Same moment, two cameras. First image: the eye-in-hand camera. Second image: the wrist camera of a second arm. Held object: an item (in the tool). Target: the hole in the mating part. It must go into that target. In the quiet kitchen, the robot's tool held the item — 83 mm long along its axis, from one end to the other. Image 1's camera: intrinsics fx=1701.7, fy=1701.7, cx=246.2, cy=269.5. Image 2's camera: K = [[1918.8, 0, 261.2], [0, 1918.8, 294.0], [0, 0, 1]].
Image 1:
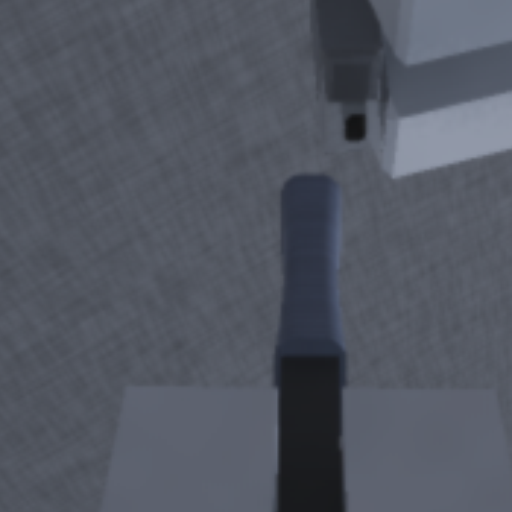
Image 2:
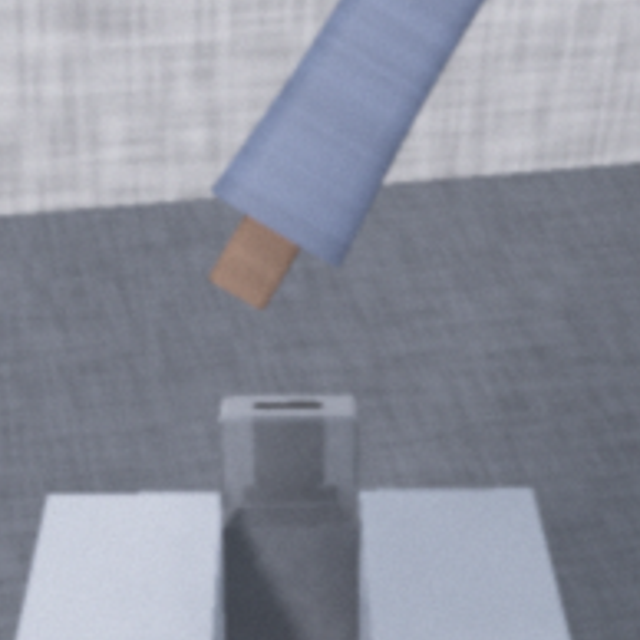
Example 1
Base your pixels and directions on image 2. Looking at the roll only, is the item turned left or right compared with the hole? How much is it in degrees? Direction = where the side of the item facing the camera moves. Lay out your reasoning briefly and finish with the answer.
Across its tip, its midline runs from (207, 277) to (263, 311)
Matched to the hole, that would run from (207, 277) to (263, 311)
So it's rolled about 0°
Final answer: 0°
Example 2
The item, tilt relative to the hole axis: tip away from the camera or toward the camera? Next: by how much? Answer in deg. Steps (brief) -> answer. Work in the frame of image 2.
If it were straight, the item would be seen about 80° from end-on
It's seen about 86° from end-on
Its rear end leans 86 - 80 = 6° away from the camera, so its tip points toward the camera
Final answer: Toward, 6°
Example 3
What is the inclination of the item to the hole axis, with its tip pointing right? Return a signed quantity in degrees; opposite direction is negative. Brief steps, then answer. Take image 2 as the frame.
Tip at (235, 294)
20 mm back along its center line: (363, 81)
If it were straight, that would be at (230, 45)
The difference has a component of 132.3 px right
At about 12.53 px/mm, that's 132.3 / 12.53 = 10.6 mm
Its rear end leans asin(10.6 / 20) = 32° that way, so its tip points left
Final answer: -32
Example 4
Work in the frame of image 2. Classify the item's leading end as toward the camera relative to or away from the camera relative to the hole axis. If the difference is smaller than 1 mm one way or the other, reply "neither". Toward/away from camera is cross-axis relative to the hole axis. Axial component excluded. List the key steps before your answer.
Image 2: tip at (235, 294), hole at (288, 405)
Image 1: tip at (311, 201), hole at (355, 128)
Let g be the gap along the axis, d the offset away from image 2's camera, and s the offset to the right in image 2
s ≈ -4.0 mm
In image 2 it looks 9.0 mm out along the axis: 0.97 g + 0.22 d = 9.0
In image 1 it looks -6.5 mm across the axis (right is positive): -0.99 d + 0.11 s = -6.5
Solving: g = 7.9 mm, d = 6.1 mm
Final answer: Away
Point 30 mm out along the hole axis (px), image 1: (379, 335)
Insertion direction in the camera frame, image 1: [-0.06, -0.84, 0.54]
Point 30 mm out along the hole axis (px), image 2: (282, 19)
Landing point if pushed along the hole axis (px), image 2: (237, 389)
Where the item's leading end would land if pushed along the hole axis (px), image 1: (306, 150)
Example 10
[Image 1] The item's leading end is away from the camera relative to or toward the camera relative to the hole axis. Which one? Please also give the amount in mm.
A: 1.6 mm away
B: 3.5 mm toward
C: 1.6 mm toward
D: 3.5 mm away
D
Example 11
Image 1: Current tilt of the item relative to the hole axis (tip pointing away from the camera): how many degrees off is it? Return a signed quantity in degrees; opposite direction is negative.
32
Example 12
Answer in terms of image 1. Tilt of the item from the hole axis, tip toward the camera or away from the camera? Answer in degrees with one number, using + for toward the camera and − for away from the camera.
-32
